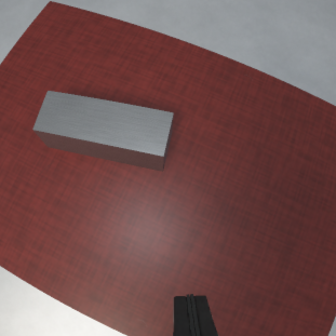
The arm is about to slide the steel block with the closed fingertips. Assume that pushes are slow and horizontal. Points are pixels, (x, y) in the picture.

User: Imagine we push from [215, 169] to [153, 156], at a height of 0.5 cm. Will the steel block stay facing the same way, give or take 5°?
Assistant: Yes
